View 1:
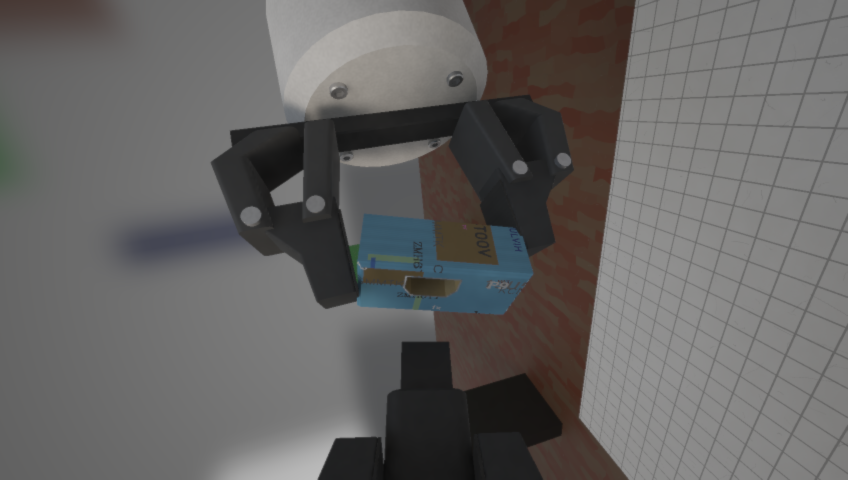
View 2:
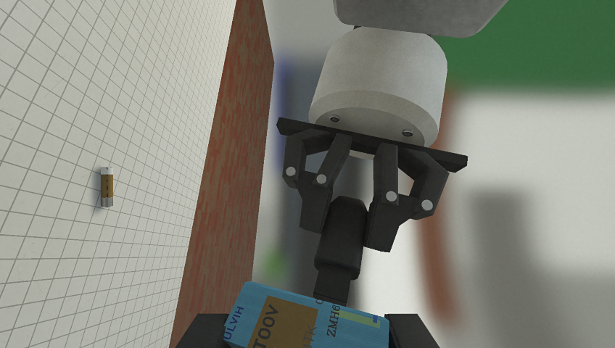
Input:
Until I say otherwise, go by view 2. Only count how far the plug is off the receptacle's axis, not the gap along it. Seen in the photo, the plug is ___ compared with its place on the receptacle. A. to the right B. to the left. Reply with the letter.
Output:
A

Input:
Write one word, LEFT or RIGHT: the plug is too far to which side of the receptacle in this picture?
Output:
RIGHT

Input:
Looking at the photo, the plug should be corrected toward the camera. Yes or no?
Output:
Yes

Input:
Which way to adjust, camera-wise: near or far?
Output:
Near.

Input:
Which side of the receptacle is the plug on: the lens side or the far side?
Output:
the far side
